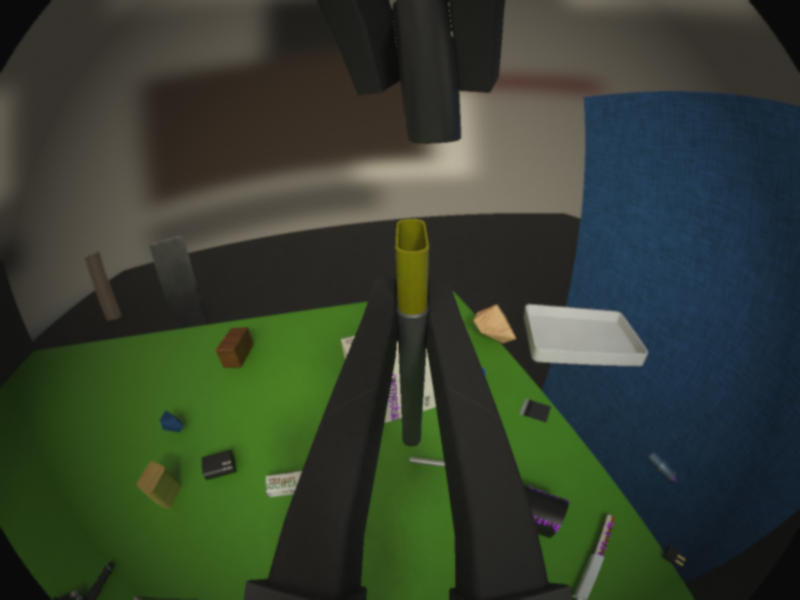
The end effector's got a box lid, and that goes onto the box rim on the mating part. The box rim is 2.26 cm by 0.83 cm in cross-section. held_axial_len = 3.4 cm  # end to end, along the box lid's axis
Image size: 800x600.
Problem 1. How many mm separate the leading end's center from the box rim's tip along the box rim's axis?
26.5 mm
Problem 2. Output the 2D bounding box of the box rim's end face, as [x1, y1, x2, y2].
[395, 218, 428, 253]
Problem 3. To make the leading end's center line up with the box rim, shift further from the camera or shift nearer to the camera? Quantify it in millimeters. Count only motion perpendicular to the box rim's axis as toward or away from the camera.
nearer, 5.6 mm
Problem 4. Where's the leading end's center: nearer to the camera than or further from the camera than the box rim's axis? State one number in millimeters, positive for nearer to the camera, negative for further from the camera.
-5.6
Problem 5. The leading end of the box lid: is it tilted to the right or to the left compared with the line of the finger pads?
right
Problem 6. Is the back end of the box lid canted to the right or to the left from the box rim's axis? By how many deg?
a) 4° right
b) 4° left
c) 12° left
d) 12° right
b
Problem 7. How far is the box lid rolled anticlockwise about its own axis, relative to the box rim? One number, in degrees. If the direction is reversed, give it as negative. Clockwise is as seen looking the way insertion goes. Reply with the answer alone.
2
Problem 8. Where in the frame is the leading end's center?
(431, 134)
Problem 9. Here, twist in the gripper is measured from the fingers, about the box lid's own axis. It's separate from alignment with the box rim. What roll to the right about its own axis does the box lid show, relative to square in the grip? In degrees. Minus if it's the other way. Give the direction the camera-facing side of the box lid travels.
26
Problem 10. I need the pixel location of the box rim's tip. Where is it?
(411, 234)
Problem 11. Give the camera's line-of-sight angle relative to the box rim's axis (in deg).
65°
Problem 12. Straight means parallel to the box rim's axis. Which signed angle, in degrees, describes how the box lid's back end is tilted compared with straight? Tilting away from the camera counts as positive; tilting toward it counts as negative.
-4°
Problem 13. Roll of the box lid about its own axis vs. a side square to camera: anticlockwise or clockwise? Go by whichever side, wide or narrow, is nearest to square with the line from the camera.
anticlockwise
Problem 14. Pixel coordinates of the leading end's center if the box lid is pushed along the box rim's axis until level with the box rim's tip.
(429, 226)
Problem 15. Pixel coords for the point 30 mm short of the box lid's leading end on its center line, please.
(420, 23)
